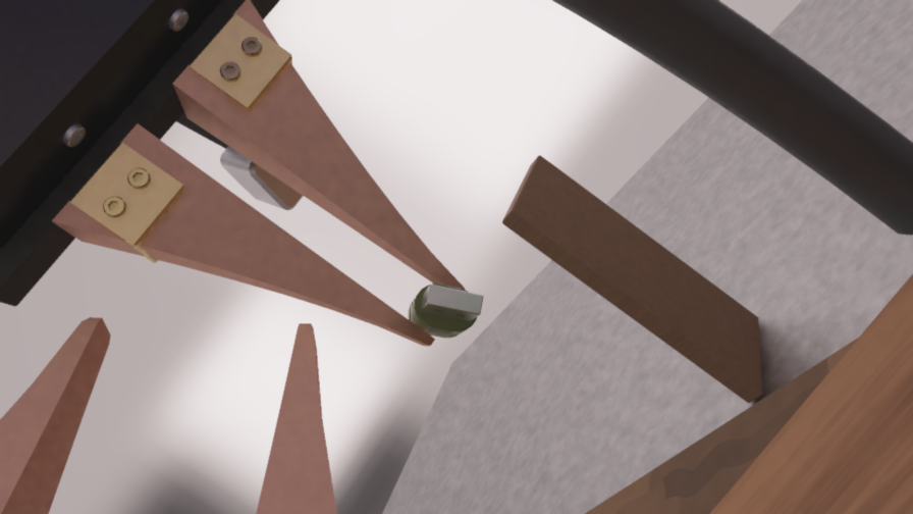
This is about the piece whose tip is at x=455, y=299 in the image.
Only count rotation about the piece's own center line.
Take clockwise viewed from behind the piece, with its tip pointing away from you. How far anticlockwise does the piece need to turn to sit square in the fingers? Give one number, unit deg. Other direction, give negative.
+23.1
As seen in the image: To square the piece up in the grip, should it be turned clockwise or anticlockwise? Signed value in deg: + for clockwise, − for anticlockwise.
+23.1
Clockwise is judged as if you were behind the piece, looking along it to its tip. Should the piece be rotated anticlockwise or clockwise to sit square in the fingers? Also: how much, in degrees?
23.1° anticlockwise
